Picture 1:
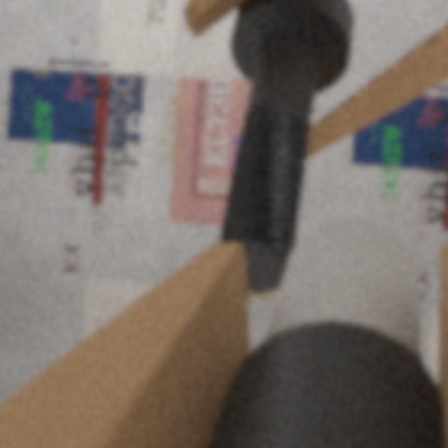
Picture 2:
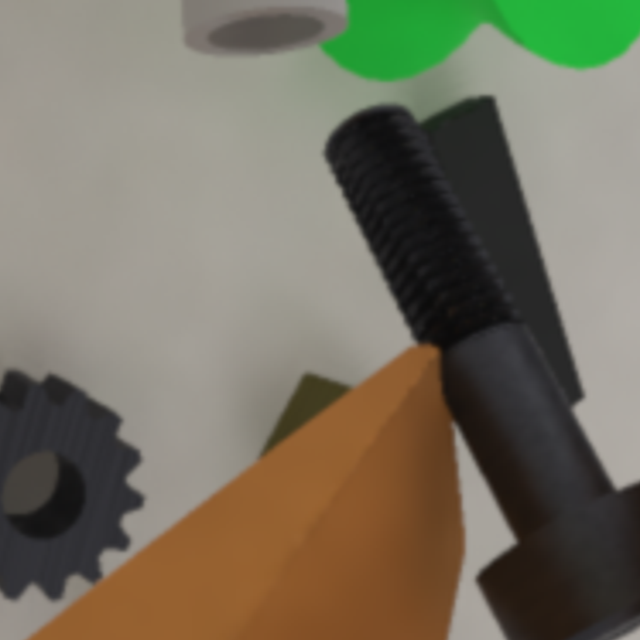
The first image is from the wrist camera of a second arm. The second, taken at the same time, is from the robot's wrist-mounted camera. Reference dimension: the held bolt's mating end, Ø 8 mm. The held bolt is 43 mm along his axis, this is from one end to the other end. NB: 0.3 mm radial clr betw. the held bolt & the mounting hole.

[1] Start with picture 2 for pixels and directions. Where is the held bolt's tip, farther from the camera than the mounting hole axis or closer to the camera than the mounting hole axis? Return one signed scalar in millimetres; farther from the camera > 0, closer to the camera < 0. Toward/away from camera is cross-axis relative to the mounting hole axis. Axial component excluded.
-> 8
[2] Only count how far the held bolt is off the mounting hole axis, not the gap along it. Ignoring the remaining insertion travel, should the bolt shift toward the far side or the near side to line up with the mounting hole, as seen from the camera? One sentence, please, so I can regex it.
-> It should shift toward the near side.
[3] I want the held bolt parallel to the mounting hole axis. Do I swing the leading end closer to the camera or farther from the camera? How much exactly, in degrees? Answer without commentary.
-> 24 deg closer
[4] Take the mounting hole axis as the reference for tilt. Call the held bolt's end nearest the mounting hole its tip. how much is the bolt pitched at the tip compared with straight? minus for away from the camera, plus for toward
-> -24°
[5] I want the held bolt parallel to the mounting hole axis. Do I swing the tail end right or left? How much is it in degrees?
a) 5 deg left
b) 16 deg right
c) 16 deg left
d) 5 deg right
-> c
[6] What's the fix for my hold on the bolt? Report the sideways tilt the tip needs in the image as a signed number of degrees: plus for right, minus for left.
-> 16°
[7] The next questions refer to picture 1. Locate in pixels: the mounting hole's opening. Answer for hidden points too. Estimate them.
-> x=352, y=279
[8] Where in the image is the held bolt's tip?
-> x=252, y=271
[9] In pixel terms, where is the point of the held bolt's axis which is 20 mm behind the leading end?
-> x=275, y=134
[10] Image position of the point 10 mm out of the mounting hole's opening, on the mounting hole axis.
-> x=357, y=242
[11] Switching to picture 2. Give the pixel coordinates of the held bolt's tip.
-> x=368, y=134
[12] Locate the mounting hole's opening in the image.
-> x=265, y=32
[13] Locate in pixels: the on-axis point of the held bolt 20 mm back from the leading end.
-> x=475, y=344
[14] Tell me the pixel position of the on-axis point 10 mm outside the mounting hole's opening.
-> x=278, y=166
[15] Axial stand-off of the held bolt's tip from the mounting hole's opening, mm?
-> 7 mm
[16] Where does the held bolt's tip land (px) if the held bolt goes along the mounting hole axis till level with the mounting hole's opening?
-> x=359, y=50
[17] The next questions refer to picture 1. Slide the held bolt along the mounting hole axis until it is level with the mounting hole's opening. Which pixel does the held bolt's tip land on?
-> x=241, y=298
